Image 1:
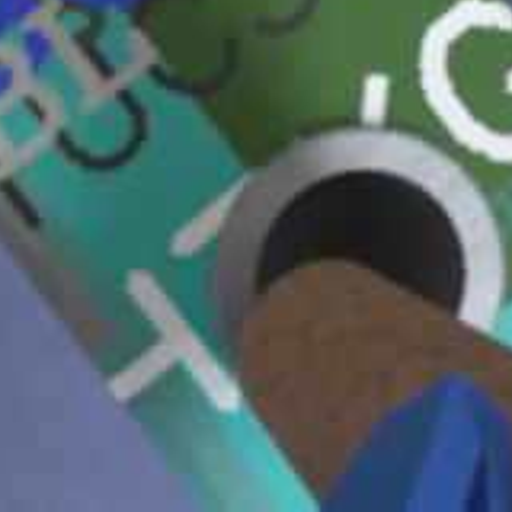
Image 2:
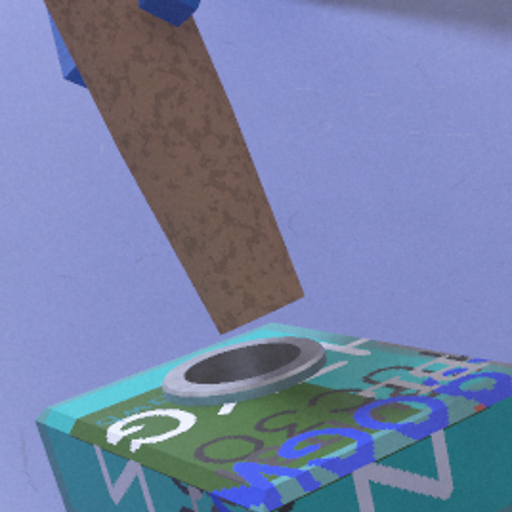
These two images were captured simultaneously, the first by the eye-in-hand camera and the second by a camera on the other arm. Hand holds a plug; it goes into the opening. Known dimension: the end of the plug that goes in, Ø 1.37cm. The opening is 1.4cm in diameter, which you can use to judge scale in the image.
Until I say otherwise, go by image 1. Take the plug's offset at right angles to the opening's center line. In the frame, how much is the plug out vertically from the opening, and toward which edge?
4 mm, toward the bottom edge
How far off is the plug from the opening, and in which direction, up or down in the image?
4 mm down
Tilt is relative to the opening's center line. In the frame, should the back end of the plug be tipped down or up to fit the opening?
up
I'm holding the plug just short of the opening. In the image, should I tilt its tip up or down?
Down
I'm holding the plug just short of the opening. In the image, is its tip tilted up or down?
Up
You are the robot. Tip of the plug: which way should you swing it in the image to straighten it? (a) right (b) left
a
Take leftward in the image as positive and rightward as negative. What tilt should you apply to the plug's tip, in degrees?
-13.7°
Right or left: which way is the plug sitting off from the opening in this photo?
left
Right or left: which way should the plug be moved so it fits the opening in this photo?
right
